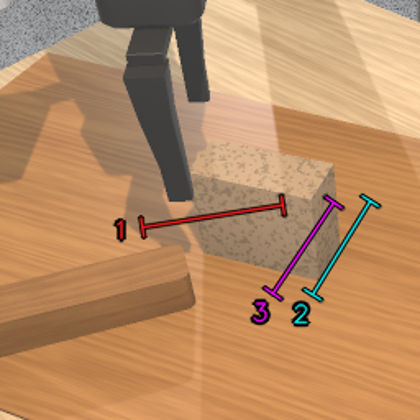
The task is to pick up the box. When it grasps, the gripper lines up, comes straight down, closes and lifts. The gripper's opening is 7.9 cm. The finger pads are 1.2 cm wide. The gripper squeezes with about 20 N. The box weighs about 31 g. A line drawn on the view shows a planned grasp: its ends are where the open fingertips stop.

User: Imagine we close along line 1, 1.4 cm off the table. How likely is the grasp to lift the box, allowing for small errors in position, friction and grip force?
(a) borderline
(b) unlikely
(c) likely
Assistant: b
